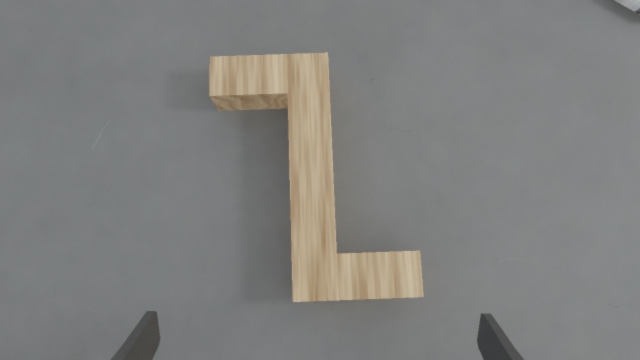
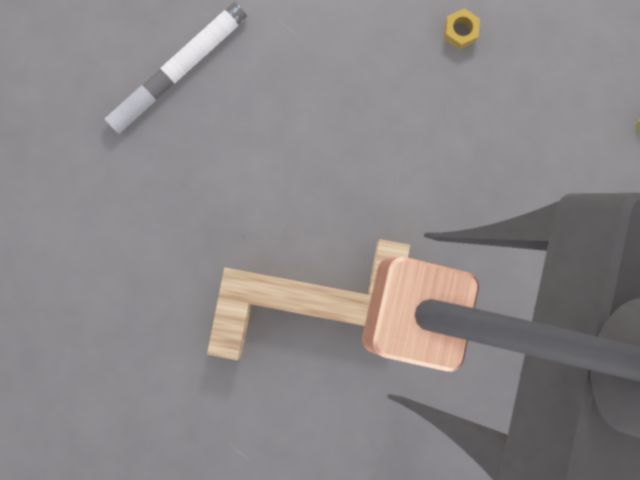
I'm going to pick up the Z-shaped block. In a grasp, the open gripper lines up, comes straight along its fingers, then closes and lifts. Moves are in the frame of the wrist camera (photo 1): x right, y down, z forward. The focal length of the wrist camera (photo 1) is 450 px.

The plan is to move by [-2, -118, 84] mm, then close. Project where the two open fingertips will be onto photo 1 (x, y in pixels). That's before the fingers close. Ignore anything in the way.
[214, 41] and [417, 42]

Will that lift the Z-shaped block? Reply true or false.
false

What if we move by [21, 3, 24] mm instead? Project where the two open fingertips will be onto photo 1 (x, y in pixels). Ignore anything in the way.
[236, 312] and [510, 314]

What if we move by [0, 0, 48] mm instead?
[198, 289] and [439, 290]

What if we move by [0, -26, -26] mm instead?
[123, 259] and [513, 261]
